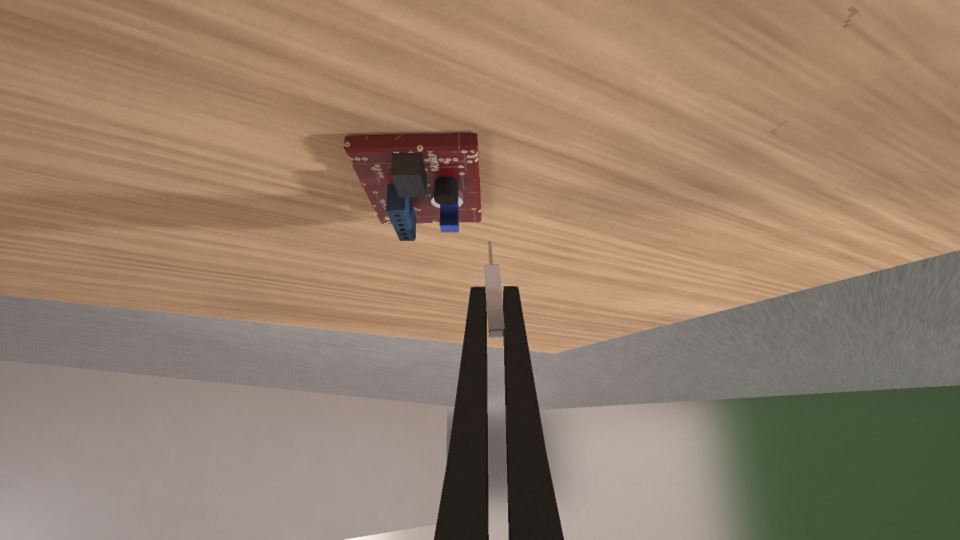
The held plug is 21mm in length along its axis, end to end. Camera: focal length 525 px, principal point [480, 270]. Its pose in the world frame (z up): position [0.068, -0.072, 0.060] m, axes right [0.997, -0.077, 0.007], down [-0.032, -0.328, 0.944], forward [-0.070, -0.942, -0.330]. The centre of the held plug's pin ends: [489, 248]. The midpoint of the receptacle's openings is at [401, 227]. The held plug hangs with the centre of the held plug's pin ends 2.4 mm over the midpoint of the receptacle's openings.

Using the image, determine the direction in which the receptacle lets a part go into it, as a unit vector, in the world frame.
[0.00, 0.00, -1.00]

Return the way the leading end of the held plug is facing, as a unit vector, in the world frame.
[-0.06, 0.10, -0.99]

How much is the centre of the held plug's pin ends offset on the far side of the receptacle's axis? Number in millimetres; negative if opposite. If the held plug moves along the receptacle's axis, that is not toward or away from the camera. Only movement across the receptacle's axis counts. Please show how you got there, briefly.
Leading end at [489, 248], receptacle at [401, 227]
Gap along the axis ≈ 2.4 mm
Pushed straight in, it lands at [489, 239]
Its miss has a component of 10.3 px farther from the camera
Scale that way ≈ 1.67 px/mm
Offset = 10.3 / 1.67 = 6.2 mm
Answer: +6.2

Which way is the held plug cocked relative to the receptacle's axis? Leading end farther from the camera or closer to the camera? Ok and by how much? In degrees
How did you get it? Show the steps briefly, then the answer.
If it were straight, the held plug would be seen about 68° from end-on
It's seen about 74° from end-on
Its rear end leans 74 - 68 = 6° farther from the camera, so its leading end points closer to the camera
Answer: 6 degrees closer

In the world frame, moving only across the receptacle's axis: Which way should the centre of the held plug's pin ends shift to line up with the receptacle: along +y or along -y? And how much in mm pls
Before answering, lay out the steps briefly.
Move right ≈ -20.8 mm, along [0.99, -0.14, 0.00]
Move farther from the camera ≈ -6.2 mm, along [-0.14, -0.99, 0.00]
y: -20.8 × -0.14 + -6.2 × -0.99 = 9.0 mm
Answer: 9.0 mm +y

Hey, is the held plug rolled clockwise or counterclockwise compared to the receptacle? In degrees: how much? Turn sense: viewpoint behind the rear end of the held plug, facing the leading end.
0 degrees

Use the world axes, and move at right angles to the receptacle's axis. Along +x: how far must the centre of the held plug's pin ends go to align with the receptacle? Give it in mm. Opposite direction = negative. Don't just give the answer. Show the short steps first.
Move right ≈ -20.8 mm, along [0.99, -0.14, 0.00]
Move farther from the camera ≈ -6.2 mm, along [-0.14, -0.99, 0.00]
x: -20.8 × 0.99 + -6.2 × -0.14 = -19.7 mm
Answer: -19.7

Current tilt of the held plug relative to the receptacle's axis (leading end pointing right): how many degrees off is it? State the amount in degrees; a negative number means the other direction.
-4

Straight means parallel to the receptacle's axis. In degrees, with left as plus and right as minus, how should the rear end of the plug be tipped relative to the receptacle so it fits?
+4°
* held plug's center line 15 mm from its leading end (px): [494, 310]
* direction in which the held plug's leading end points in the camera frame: [-0.07, -0.97, 0.23]
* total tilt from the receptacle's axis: 7 degrees
